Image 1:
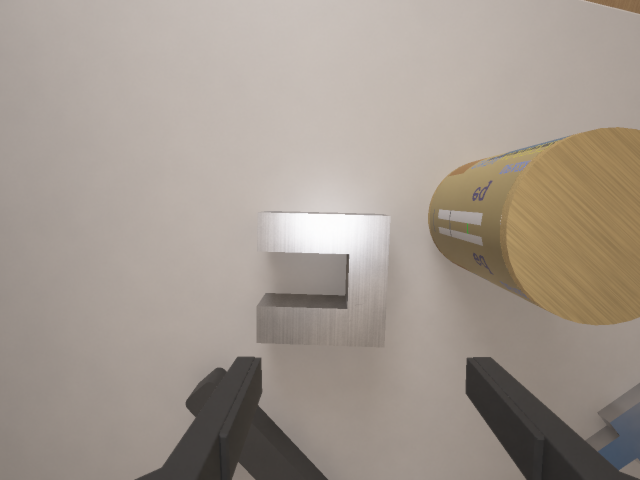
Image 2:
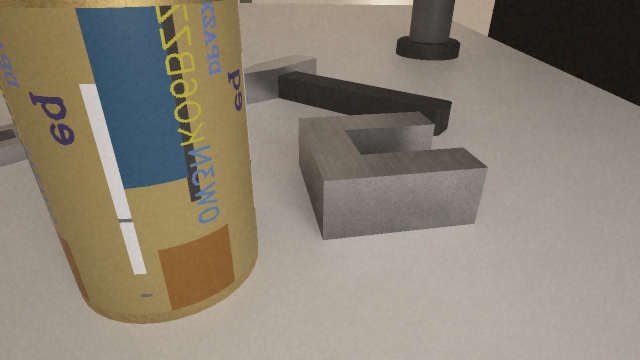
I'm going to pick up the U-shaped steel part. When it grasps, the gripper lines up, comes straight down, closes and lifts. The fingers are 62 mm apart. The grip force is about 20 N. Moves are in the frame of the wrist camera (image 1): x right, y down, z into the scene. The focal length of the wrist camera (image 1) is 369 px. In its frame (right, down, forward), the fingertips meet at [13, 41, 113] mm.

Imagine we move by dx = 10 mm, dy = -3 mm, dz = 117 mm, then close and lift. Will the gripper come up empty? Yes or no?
Yes

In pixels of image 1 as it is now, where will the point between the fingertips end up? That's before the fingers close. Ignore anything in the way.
[356, 302]

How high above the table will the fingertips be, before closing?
25 mm
